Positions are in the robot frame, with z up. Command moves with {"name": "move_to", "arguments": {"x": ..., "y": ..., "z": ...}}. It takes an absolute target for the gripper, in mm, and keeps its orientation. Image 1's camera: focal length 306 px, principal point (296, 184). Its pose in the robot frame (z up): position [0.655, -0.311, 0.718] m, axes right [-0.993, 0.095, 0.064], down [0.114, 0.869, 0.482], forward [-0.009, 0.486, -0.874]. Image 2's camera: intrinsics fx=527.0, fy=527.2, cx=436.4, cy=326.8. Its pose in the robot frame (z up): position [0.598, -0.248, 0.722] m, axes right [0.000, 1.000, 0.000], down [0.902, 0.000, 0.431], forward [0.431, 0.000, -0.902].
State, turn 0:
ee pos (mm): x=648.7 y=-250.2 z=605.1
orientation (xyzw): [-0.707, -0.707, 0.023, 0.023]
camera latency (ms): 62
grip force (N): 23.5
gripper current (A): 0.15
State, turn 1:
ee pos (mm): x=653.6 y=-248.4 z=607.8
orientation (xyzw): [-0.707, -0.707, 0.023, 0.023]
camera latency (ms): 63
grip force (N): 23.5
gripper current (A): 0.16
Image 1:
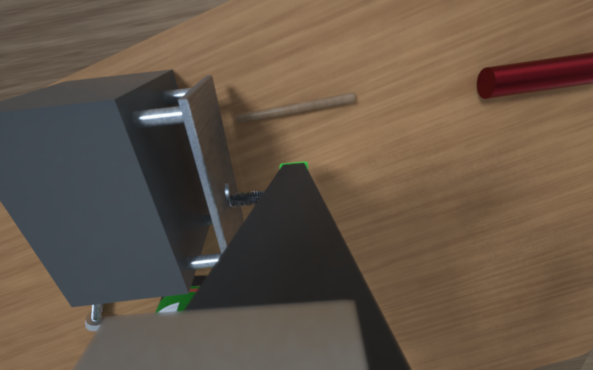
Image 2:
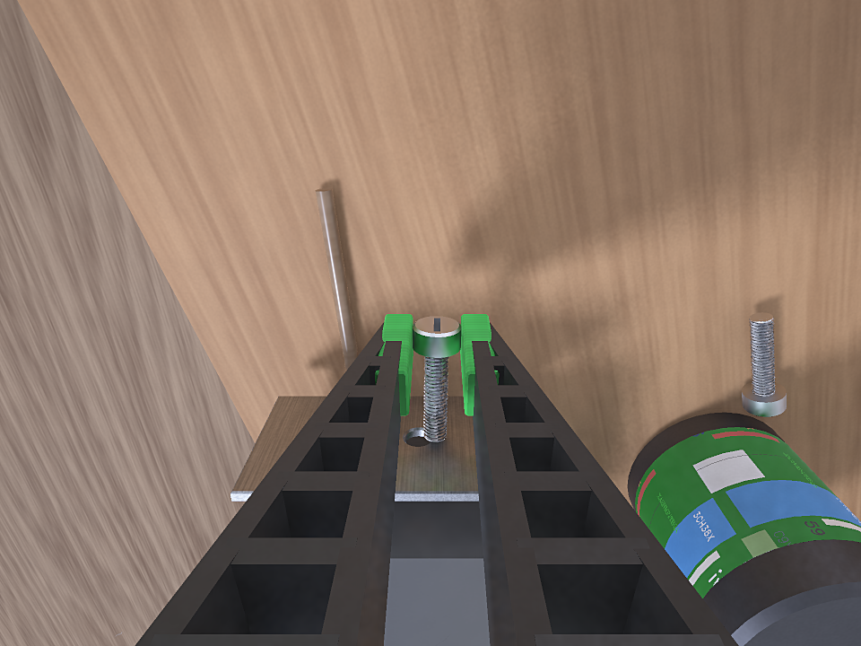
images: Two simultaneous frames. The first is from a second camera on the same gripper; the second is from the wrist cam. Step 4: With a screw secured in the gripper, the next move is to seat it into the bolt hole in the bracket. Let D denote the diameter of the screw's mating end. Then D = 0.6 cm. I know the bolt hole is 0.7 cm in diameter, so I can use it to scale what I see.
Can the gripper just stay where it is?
{"name": "move_to", "arguments": {"x": 653.6, "y": -248.4, "z": 607.8}}
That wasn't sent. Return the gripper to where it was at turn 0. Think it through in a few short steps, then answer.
Now at x=653.6 y=-248.4 z=607.8
Move by x=-4.9 y=-1.8 z=-2.7
x: 653.6 - 4.9 = 648.7
y: -248.4 - 1.8 = -250.2
z: 607.8 - 2.7 = 605.1
So: {"name": "move_to", "arguments": {"x": 648.7, "y": -250.2, "z": 605.1}}
